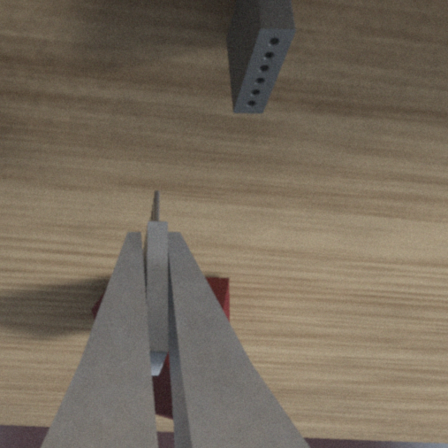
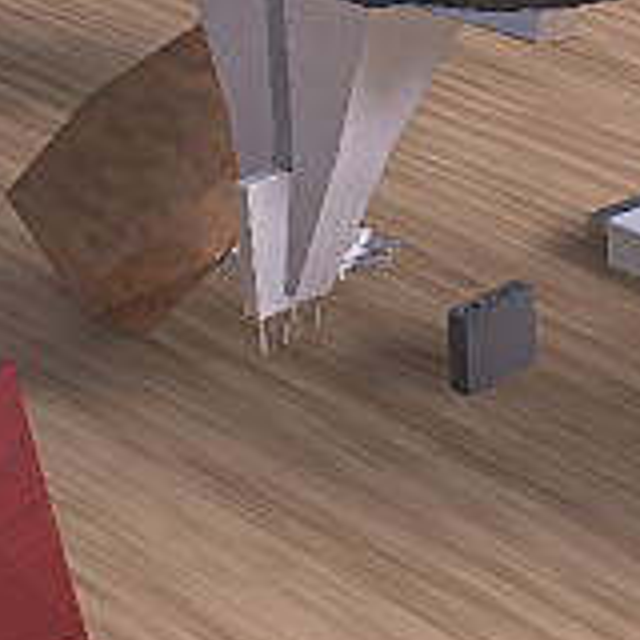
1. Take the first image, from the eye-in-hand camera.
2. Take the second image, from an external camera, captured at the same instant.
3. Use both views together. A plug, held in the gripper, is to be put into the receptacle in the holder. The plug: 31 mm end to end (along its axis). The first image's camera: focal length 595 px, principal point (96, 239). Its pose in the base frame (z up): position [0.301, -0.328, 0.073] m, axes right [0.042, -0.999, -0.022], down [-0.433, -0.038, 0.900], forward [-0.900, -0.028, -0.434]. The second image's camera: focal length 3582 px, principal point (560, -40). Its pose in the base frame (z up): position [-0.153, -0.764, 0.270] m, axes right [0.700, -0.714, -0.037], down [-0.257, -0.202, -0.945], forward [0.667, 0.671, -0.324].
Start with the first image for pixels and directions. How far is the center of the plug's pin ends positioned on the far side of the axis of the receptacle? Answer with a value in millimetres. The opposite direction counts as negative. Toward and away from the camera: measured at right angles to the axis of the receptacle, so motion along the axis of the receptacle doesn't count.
32.9
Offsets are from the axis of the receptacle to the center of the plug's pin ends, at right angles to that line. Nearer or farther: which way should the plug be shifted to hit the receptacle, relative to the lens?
Nearer
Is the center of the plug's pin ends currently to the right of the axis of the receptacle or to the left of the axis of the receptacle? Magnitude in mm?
left, 18.7 mm
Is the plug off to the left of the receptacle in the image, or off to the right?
It's off to the left.
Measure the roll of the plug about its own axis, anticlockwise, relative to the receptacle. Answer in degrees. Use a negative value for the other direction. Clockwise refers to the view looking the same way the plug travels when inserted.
-0.1
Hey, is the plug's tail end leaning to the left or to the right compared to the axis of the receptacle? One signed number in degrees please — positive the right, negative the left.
-1.5
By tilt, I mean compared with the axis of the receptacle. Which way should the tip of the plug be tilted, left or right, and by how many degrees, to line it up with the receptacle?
Left, 1.5 degrees
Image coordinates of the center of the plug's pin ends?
(154, 208)
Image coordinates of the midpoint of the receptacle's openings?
(261, 75)
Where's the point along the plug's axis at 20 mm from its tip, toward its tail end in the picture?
(153, 306)
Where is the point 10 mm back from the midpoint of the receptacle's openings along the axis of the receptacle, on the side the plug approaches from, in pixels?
(269, 133)
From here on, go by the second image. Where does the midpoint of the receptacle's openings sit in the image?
(490, 298)
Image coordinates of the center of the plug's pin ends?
(291, 340)
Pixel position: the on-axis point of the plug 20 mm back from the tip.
(281, 229)
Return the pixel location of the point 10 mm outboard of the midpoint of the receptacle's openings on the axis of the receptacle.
(488, 245)
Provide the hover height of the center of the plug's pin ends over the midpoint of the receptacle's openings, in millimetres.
2.0 mm
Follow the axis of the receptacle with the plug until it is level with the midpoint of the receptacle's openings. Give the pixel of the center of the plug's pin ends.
(292, 351)
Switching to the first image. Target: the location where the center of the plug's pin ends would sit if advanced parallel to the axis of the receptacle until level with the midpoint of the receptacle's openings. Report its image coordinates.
(153, 199)
